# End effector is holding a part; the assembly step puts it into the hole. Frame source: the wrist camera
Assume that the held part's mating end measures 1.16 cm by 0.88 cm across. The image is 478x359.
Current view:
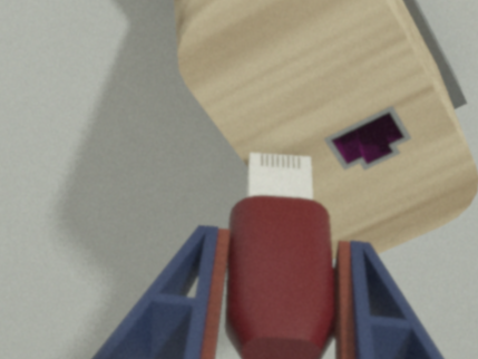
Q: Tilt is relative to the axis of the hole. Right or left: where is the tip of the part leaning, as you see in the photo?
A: right

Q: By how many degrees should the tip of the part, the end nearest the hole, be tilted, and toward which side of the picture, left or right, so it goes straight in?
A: 6° to the left

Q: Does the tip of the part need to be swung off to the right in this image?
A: No.

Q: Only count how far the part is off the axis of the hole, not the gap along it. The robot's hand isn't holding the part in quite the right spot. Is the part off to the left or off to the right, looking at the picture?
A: It's off to the left.

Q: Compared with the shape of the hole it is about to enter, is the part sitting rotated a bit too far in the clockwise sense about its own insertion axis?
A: Yes

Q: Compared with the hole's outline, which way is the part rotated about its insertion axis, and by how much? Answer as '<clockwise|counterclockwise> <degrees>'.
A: clockwise 34
